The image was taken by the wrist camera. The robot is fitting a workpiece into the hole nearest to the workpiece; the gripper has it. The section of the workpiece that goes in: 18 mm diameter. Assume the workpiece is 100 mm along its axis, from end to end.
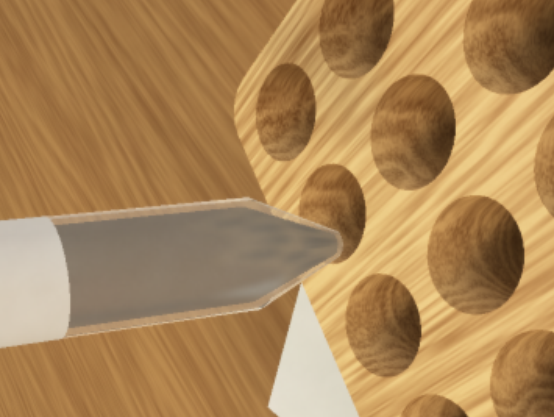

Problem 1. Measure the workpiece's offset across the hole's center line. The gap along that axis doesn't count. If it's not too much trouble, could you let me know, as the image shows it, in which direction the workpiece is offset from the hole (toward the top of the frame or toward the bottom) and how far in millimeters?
Toward the top of the frame, 4.3 mm
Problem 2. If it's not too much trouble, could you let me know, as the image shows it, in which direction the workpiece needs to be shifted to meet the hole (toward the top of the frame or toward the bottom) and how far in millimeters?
Toward the bottom of the frame, 4.3 mm
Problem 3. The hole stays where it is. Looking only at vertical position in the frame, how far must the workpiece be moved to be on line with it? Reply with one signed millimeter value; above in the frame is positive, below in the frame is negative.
-4.3 mm
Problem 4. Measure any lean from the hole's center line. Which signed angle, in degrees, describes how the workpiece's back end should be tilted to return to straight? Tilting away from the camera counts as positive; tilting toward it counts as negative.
-8.4°
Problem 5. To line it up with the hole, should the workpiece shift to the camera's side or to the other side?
the camera's side
